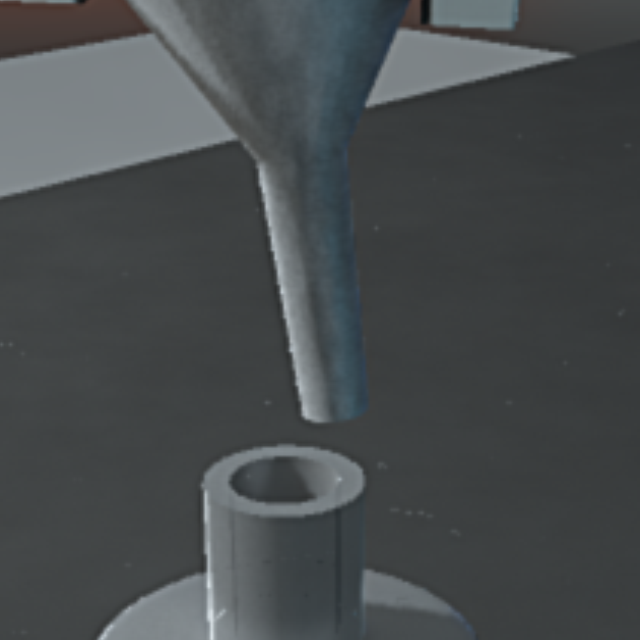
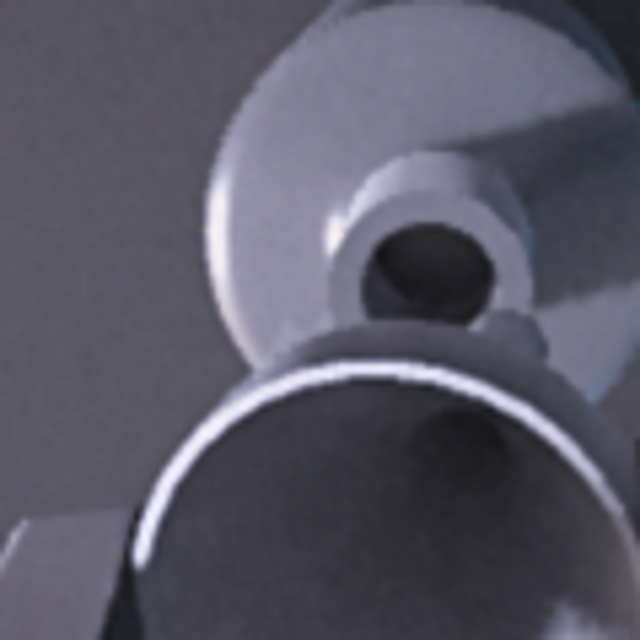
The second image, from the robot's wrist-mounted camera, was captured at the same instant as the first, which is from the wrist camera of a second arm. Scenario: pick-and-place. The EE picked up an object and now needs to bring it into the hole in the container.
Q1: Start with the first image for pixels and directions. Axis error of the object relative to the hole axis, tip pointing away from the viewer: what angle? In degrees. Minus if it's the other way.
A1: -1
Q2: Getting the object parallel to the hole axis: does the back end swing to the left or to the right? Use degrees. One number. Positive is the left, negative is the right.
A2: -7
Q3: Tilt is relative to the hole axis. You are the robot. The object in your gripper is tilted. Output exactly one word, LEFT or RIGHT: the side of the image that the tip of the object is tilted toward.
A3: RIGHT
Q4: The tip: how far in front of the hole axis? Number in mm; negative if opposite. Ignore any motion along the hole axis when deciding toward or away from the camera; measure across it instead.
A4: 5
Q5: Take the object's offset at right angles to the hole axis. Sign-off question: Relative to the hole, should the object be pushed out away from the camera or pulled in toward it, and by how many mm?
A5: Out away from the camera, 5 mm
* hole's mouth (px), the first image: (284, 479)
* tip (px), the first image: (336, 409)
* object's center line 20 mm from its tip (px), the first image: (314, 250)
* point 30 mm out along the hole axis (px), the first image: (279, 253)
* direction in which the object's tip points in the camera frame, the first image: [0.13, 0.88, 0.46]
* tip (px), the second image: (506, 350)
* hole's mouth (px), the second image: (429, 290)
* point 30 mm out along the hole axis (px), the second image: (415, 371)
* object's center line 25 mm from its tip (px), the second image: (468, 435)
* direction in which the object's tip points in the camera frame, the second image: [0.14, -0.20, 0.97]
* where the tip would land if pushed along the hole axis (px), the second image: (506, 319)
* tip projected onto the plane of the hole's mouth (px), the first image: (336, 496)
